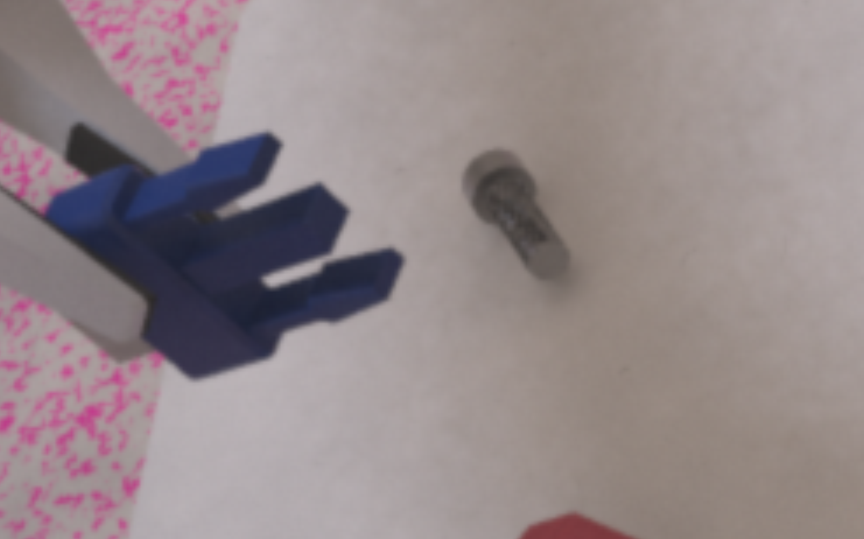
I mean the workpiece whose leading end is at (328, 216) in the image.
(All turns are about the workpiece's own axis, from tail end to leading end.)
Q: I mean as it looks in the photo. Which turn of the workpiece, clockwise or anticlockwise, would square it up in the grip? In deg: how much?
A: clockwise, 31°
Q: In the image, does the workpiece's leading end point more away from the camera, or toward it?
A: toward
